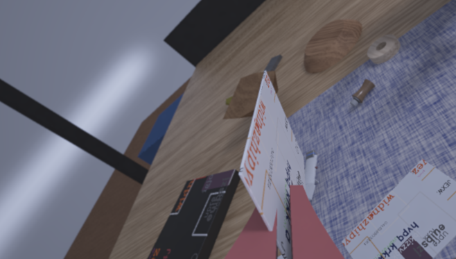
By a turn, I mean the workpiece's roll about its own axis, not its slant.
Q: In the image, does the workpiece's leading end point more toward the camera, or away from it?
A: away
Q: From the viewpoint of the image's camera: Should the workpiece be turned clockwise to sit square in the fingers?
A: yes
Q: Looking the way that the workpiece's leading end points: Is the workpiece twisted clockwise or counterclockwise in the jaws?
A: counterclockwise
